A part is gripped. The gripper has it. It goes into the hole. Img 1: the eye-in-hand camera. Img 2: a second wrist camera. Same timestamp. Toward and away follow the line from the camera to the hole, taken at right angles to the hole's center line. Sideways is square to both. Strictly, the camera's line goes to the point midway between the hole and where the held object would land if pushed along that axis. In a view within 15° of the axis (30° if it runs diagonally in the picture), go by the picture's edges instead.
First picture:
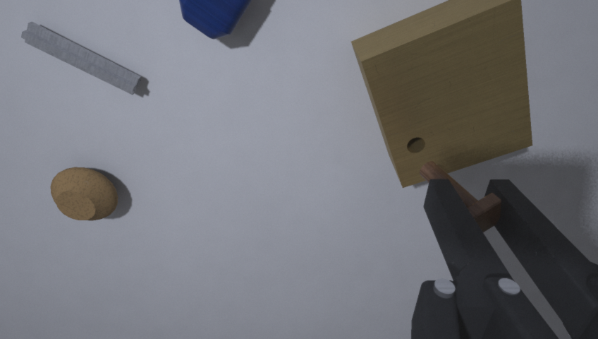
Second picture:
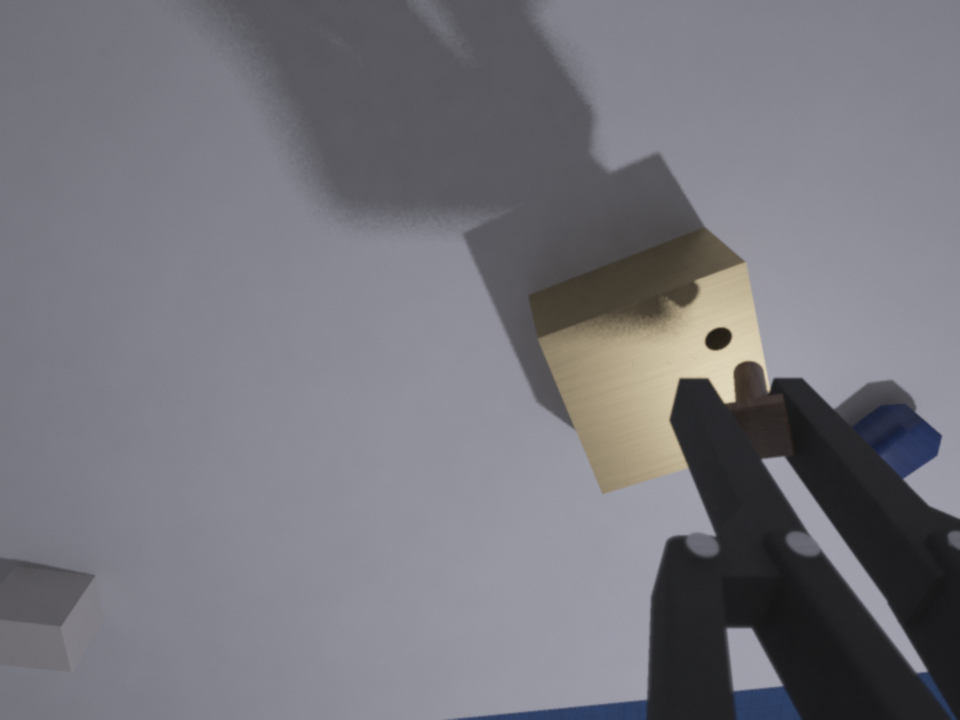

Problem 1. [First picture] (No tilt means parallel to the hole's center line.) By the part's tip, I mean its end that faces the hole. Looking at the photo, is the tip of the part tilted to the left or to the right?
To the left.
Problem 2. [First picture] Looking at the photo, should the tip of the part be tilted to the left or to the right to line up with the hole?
To the right.
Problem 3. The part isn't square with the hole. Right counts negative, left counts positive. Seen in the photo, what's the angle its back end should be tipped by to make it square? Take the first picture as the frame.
15°
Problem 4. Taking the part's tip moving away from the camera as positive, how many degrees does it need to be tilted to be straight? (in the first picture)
16°
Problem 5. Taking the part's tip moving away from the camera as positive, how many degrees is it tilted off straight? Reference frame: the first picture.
-16°
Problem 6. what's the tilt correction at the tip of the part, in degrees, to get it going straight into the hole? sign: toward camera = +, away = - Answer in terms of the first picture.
-16°
